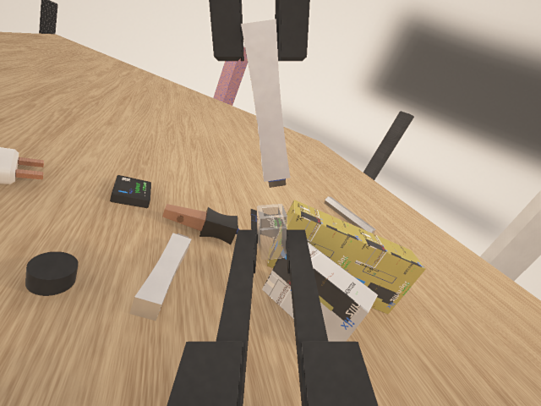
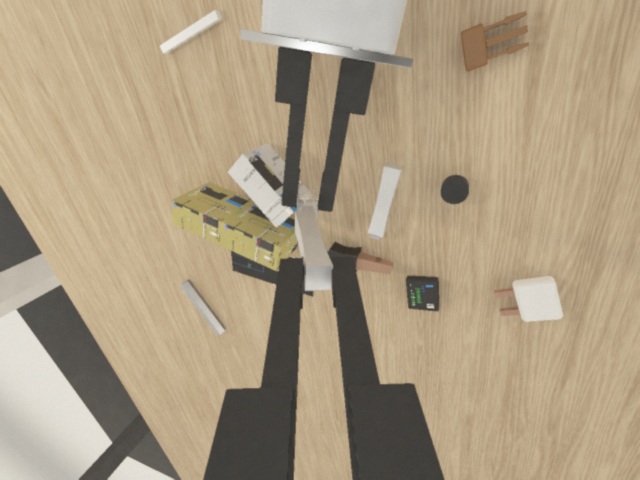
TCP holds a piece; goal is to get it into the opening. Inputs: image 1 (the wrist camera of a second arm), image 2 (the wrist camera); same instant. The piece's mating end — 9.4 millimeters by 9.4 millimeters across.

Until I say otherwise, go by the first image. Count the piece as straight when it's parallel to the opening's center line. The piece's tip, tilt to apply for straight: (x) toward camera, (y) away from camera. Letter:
x

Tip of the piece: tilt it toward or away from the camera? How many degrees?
Toward, 2°

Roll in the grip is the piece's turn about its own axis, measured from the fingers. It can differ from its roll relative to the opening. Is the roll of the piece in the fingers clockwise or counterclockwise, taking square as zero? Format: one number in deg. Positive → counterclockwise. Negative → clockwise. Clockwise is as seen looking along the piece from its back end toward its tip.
-4

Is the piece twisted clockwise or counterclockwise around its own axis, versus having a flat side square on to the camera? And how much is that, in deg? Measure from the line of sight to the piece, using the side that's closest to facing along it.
Hard to tell from this view: somewhere between 2 degrees clockwise and 27 degrees counterclockwise. A closer look or another angle would help.

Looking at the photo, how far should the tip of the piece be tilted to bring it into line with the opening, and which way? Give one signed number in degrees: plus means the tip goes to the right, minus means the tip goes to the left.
-7°

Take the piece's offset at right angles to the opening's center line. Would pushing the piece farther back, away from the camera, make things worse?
No

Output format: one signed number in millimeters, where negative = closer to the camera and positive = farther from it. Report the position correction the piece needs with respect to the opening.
3.8

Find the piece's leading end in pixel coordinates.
(276, 183)

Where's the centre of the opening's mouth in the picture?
(271, 210)

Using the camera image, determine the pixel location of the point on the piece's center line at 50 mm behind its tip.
(265, 87)

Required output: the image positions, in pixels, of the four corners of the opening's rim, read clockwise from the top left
(262, 207), (278, 206), (281, 214), (264, 215)

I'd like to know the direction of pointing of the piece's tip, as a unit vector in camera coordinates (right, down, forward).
[0.12, 0.86, 0.49]

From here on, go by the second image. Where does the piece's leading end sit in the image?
(303, 218)

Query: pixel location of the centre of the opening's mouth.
(307, 211)

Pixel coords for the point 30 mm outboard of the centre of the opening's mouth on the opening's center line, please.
(307, 229)

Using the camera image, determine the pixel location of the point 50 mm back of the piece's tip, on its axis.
(312, 253)

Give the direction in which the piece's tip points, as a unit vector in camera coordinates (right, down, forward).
[-0.15, -0.48, 0.86]

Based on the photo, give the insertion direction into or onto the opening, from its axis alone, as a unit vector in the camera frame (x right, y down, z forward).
[-0.03, -0.50, 0.87]

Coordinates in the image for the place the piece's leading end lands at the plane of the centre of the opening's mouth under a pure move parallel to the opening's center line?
(304, 207)

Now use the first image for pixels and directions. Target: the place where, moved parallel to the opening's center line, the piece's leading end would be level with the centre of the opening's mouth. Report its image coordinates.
(276, 214)
